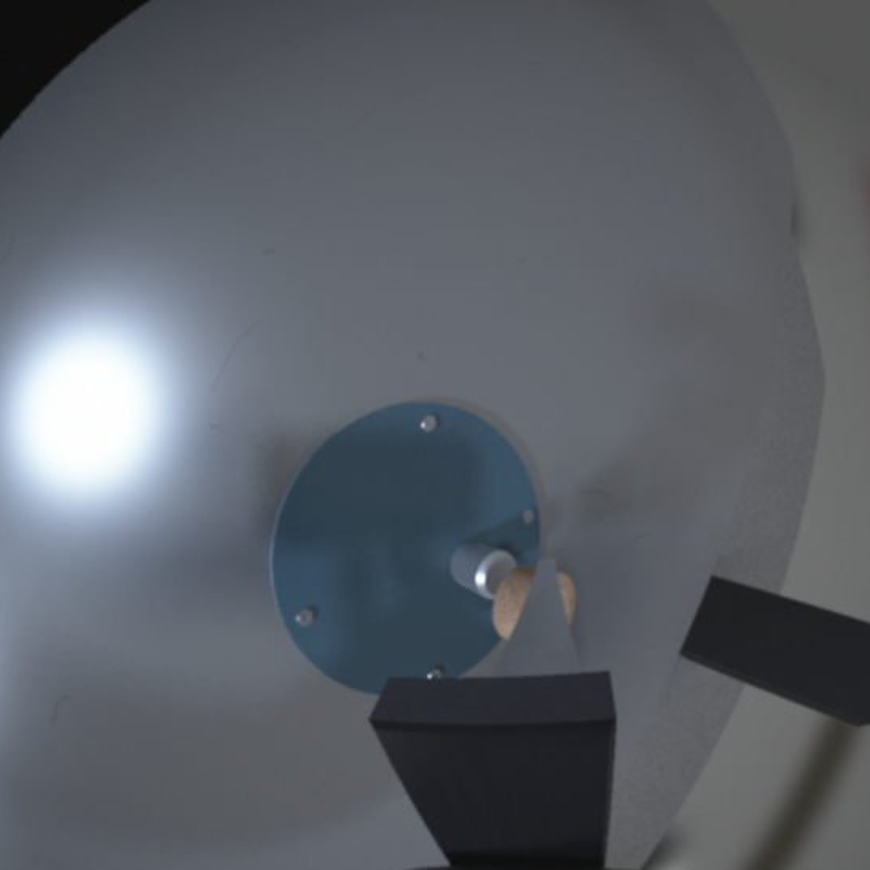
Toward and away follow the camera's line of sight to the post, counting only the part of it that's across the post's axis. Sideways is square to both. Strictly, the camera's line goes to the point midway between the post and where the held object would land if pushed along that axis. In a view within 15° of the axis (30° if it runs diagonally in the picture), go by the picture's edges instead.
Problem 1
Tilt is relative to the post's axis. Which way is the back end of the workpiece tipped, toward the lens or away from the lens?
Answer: Away from the lens

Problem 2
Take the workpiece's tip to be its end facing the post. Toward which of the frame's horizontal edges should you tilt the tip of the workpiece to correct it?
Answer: Toward the top edge

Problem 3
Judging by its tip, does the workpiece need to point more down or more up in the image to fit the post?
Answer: up

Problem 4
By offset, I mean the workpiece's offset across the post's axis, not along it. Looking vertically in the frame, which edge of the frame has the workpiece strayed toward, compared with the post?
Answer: The bottom edge
